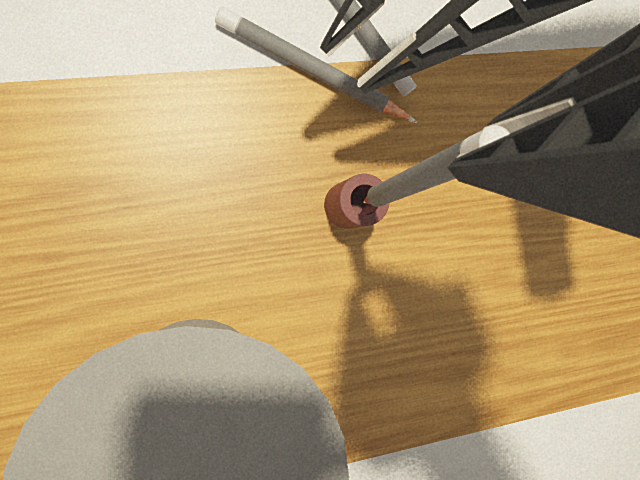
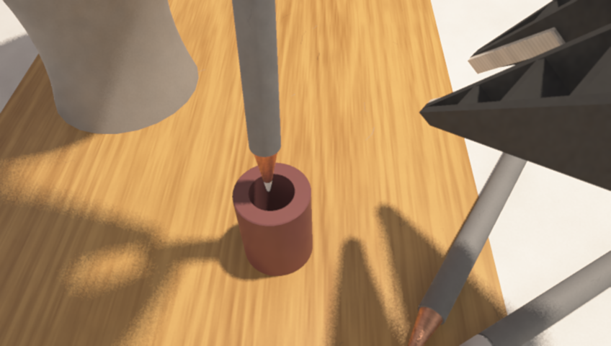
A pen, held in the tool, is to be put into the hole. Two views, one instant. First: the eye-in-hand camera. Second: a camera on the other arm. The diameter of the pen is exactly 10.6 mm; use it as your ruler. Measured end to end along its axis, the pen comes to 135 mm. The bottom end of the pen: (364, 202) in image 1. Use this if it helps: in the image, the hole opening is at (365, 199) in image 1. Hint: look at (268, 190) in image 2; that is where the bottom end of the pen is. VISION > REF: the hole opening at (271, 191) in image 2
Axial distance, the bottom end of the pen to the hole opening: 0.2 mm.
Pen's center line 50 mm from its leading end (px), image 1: (395, 188)
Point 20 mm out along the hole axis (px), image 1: (377, 196)
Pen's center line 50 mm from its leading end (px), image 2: (259, 79)
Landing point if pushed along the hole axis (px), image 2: (268, 190)
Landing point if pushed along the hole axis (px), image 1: (364, 202)

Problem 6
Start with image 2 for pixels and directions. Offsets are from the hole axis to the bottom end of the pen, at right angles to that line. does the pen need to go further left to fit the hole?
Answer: no

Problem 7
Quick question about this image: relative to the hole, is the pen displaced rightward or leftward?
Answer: It's displaced leftward.

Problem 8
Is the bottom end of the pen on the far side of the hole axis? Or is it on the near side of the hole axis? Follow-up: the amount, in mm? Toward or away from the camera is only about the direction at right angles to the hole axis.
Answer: Far side, 0.9 mm

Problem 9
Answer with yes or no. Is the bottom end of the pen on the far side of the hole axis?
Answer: Yes

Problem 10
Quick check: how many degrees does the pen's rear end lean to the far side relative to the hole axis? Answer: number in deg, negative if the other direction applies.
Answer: 1.0

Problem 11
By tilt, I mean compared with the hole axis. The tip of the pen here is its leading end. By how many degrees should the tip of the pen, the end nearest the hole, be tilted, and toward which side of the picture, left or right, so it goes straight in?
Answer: 2.3° to the right

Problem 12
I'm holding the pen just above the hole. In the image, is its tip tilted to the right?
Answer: No

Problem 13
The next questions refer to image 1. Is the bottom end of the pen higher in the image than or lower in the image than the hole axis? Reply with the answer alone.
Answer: Lower

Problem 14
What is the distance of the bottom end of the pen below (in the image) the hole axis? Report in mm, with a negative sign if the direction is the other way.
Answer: 1.1
